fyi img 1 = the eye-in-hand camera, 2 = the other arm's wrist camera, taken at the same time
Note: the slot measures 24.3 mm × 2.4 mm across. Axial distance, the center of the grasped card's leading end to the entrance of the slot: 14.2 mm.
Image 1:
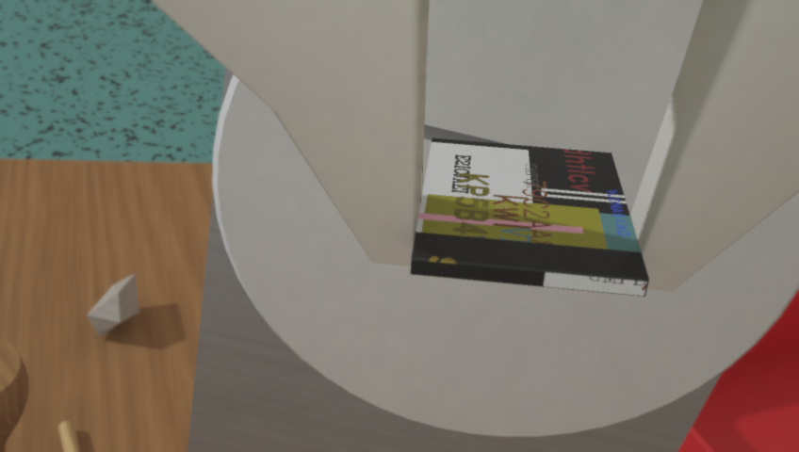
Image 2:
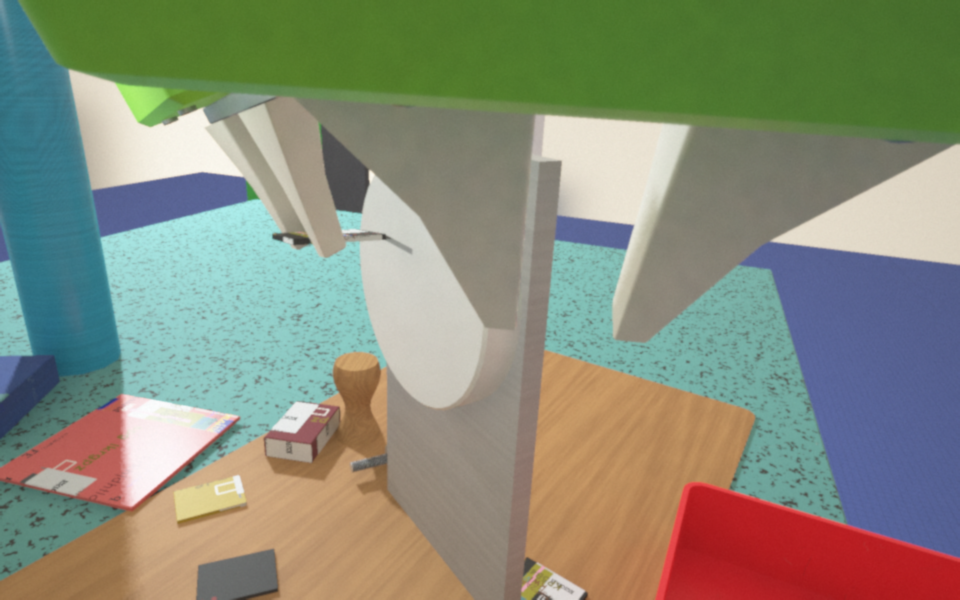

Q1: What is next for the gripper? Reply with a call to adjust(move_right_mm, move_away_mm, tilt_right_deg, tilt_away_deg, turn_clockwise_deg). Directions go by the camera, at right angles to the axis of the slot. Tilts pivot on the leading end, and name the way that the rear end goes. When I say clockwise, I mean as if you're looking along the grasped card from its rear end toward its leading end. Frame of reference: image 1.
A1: adjust(-9.2, 5.3, 0, 3, 9)
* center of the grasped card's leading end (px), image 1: [520, 151]
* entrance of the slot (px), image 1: [456, 139]
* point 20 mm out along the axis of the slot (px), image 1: [449, 204]
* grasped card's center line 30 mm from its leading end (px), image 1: [527, 267]
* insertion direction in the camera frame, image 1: [0.11, -0.52, 0.85]
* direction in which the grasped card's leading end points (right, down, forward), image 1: [0.10, -0.48, 0.87]
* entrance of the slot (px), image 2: [397, 244]
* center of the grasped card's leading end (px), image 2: [371, 234]
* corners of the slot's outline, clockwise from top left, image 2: [383, 233], [412, 248], [412, 255], [383, 239]
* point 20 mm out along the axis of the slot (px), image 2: [348, 250]
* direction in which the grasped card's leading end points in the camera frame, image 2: [0.83, -0.11, 0.55]
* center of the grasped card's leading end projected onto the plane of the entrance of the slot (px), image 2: [407, 230]
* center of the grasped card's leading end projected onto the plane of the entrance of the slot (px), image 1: [518, 109]

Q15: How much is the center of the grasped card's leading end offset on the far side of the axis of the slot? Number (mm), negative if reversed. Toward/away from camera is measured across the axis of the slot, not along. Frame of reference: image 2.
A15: -9.5

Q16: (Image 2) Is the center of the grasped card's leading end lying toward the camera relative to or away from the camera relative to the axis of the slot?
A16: toward

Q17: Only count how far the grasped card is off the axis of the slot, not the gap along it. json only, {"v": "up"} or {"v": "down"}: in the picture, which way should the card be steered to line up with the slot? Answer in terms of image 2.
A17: {"v": "down"}

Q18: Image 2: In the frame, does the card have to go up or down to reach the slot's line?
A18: It has to go down in the frame.
